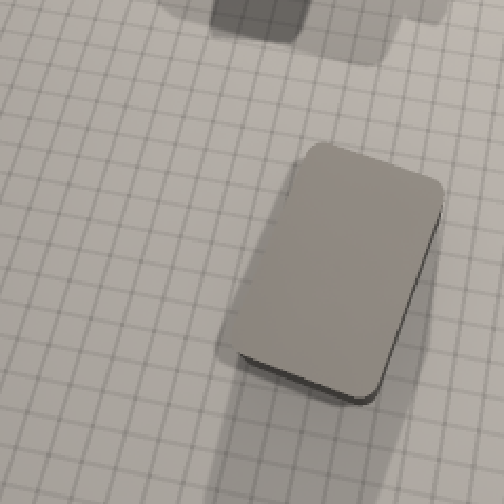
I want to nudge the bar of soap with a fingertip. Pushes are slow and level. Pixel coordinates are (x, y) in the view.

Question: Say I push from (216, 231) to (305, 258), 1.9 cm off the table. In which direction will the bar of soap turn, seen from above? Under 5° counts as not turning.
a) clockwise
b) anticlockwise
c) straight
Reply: c
